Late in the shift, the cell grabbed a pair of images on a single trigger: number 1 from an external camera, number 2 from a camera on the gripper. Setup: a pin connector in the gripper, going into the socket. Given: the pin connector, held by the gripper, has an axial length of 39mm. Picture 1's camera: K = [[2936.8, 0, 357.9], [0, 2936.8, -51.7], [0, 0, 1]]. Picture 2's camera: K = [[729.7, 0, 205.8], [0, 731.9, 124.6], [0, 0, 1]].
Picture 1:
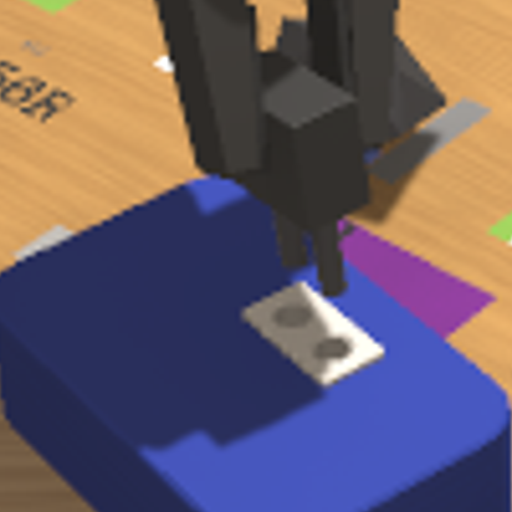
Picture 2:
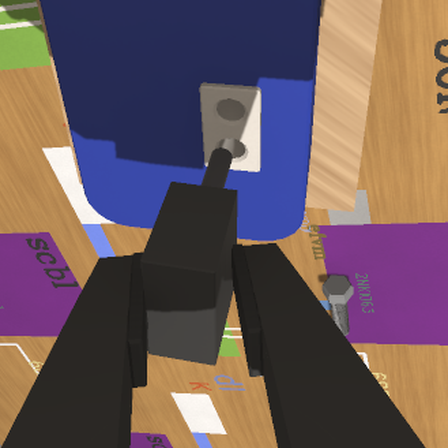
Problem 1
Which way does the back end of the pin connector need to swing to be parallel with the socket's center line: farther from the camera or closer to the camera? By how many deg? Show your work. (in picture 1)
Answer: If it were straight, the pin connector would be seen about 51° from end-on
It's seen about 56° from end-on
Its back end leans 56 - 51 = 5° farther from the camera, so its tip points closer to the camera
Answer: Closer, 5°

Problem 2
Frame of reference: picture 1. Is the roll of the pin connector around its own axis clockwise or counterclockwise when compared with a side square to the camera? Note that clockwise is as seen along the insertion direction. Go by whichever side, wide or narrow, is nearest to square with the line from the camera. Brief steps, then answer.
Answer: Across its tip, its midline runs from (304, 281) to (324, 270)
Square to the camera, that would run from (301, 278) to (327, 273)
So it's rolled about 29° counterclockwise
Answer: Counterclockwise

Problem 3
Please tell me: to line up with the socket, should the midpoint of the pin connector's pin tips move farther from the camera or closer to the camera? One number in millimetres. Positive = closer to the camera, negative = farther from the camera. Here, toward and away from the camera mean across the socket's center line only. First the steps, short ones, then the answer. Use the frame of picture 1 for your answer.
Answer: Picture 1: tip at (314, 275), socket at (312, 329)
Picture 2: tip at (221, 178), socket at (230, 131)
Let g be the gap along the axis, d the offset away from picture 1's camera, and s the offset to the right in picture 1
s ≈ 0.9 mm
In picture 1 it looks 9.3 mm out along the axis: 0.76 g + 0.64 d = 9.3
In picture 2 it looks 10.3 mm out along the axis: 0.69 g - 0.66 d + 0.29 s = 10.3
Solving: g = 13.3 mm, d = -1.3 mm
Answer: -1.3

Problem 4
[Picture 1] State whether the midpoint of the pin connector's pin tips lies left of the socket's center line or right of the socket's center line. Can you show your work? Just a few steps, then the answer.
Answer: Tip at (314, 275), socket at (312, 329)
Gap along the axis ≈ 13.3 mm
Pushed straight in, it lands at (317, 334)
Its miss has a component of 5.1 px right
Scale that way ≈ 5.63 px/mm
Offset = 5.1 / 5.63 = 0.9 mm
Answer: Right

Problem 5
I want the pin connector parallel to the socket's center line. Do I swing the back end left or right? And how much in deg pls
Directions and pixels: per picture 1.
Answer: Right, 5°

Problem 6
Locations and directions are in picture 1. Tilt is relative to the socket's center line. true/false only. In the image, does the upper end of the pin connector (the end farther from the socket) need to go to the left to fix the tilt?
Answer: false

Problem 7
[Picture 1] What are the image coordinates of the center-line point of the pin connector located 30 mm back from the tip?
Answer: (289, 130)

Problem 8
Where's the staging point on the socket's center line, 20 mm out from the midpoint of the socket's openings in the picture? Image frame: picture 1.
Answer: (307, 241)

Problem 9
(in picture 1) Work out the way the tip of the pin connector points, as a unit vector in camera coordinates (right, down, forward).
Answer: [0.13, 0.87, 0.47]

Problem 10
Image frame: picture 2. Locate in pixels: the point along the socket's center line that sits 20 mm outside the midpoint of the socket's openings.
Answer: (216, 195)

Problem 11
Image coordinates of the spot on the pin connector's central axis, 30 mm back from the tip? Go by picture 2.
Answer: (191, 278)

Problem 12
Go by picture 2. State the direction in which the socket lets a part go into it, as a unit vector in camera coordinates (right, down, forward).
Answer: [0.18, -0.67, 0.72]

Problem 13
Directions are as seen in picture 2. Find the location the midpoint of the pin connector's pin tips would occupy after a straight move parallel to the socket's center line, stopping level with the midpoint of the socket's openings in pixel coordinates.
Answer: (230, 137)

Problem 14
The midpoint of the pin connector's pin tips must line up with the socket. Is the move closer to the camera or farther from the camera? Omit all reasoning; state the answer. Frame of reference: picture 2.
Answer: Closer

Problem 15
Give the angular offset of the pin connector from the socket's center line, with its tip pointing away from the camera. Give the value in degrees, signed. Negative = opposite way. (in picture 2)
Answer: 7

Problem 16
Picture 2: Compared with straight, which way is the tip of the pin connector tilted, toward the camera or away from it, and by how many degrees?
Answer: Away from the camera, 7°
